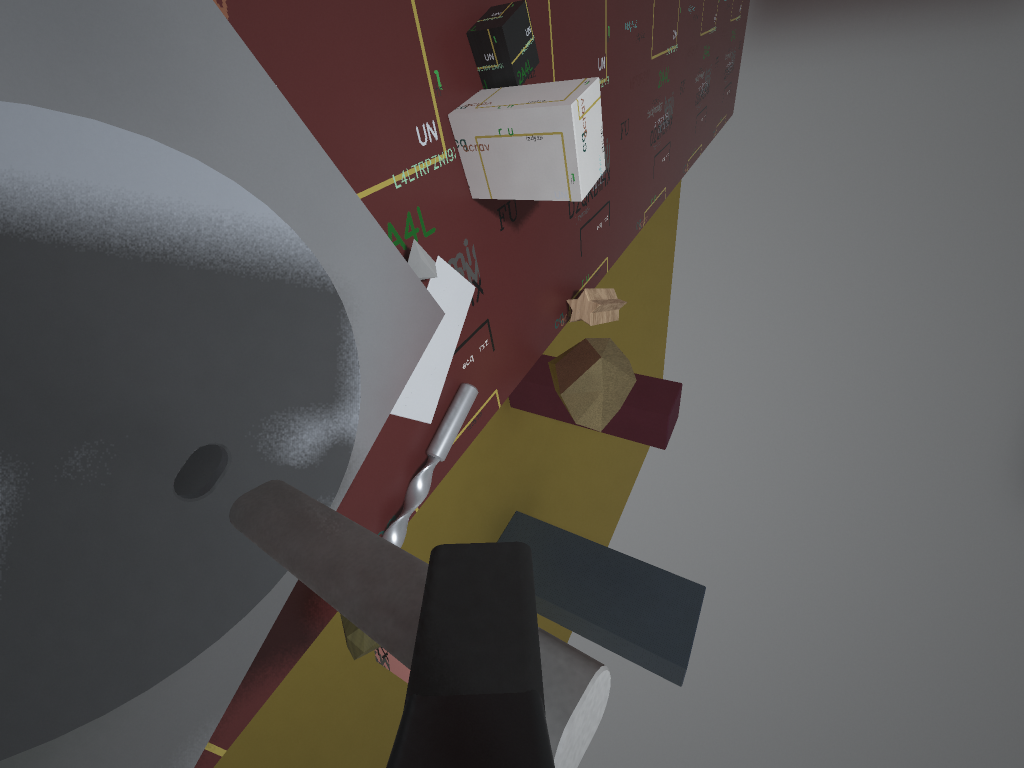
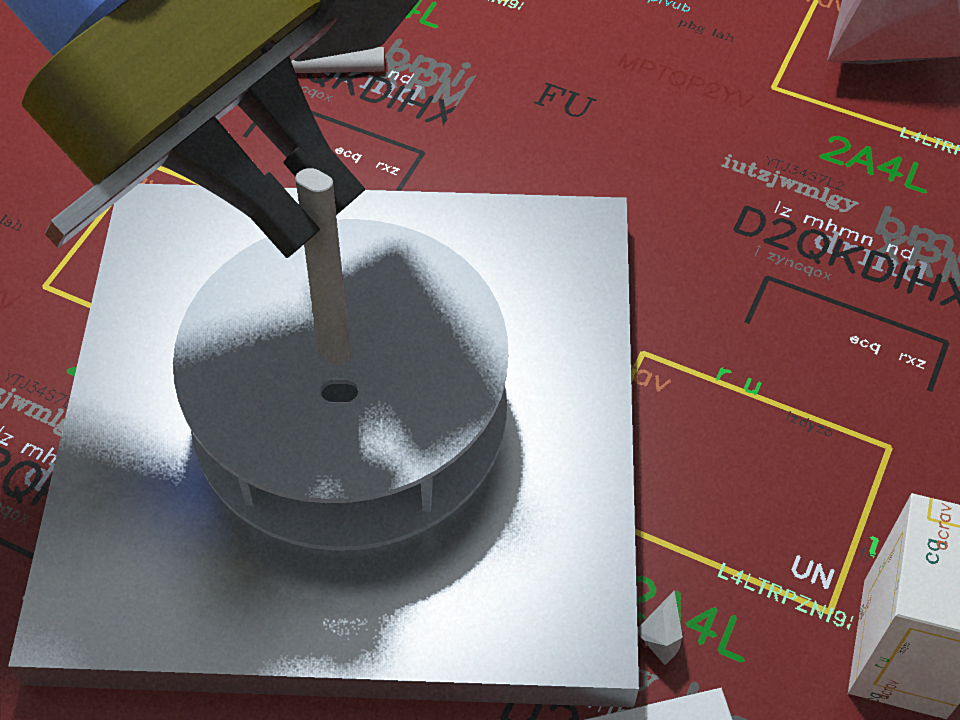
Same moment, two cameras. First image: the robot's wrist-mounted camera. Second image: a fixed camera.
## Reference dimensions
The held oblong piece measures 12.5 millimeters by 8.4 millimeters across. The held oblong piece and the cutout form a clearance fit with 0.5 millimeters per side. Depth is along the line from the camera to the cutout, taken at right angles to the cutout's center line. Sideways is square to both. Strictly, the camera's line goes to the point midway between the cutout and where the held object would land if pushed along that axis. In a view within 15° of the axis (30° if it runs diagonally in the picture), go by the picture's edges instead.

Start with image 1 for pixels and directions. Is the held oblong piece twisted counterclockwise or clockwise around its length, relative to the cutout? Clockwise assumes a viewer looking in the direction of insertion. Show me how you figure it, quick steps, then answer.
Across its tip, its midline runs from (230, 521) to (288, 488)
Matched to the cutout, that would run from (243, 532) to (277, 477)
So it's rolled about 37° clockwise
Answer: Clockwise
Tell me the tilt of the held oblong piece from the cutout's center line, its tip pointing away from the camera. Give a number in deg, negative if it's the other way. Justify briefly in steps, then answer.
If it were straight, the held oblong piece would be seen about 41° from end-on
It's seen about 32° from end-on
Its rear end leans 41 - 32 = 9° toward the camera, so its tip points away from the camera
Answer: +9
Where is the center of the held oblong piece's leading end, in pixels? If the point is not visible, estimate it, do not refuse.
(260, 504)
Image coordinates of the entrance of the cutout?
(203, 472)
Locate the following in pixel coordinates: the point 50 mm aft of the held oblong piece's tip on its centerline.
(417, 609)
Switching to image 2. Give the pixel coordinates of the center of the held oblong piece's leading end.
(334, 353)
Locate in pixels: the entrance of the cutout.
(339, 390)
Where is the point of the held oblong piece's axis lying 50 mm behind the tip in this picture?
(321, 246)
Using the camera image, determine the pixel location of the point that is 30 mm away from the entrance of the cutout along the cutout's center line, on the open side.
(332, 343)
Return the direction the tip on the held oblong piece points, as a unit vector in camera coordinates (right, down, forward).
[0.01, 0.68, 0.73]
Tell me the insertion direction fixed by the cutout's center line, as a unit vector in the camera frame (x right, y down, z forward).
[0.00, 0.55, 0.84]
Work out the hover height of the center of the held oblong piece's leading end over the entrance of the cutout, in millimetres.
22.9 mm
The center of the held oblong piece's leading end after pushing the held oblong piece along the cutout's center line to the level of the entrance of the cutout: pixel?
(339, 389)
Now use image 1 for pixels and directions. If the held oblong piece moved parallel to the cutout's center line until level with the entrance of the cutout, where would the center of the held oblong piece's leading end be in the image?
(202, 470)
